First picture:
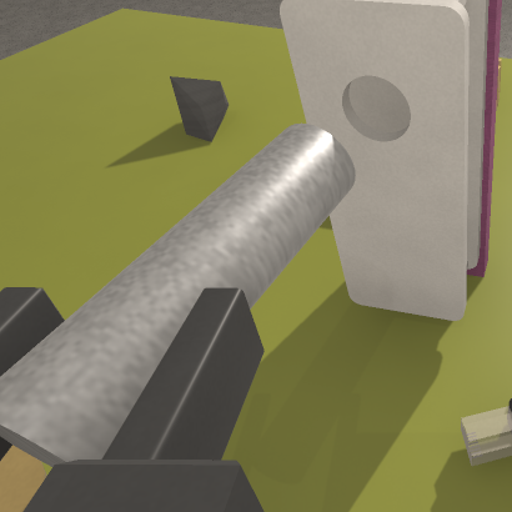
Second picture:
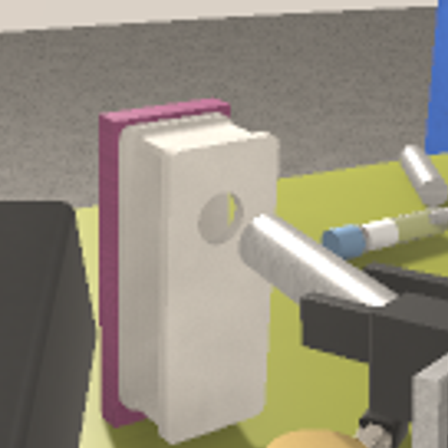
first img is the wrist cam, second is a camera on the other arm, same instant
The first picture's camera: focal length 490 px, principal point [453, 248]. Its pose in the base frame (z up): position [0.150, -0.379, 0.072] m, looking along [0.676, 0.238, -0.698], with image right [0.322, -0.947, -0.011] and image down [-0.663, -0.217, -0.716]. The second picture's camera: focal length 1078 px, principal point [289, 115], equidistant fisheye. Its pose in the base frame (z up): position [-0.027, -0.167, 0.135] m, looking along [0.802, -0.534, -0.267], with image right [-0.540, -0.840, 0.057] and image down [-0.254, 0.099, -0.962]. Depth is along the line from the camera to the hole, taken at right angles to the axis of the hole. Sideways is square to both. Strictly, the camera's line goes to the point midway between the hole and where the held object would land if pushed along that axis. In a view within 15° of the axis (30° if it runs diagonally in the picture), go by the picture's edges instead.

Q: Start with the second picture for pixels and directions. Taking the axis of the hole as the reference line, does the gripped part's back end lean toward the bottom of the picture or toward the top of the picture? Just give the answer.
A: down

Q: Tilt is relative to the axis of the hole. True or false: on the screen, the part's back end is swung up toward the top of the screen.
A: False

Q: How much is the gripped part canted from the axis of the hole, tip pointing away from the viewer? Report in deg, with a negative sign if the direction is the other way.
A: 6

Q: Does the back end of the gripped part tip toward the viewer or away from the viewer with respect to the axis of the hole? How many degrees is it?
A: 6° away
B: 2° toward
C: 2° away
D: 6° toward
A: D

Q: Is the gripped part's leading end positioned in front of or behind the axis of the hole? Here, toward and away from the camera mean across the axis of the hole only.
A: in front

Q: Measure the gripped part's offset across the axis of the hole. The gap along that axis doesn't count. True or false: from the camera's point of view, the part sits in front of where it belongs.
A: True
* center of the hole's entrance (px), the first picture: [376, 110]
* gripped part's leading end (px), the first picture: [317, 161]
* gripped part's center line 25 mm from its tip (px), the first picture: [239, 241]
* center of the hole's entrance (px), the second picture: [221, 218]
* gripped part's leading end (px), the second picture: [264, 241]
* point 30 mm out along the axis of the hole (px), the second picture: [280, 250]
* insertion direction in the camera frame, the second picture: [-0.63, -0.24, 0.74]
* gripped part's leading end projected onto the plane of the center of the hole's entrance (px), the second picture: [212, 214]
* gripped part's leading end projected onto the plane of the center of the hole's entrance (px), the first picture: [362, 100]
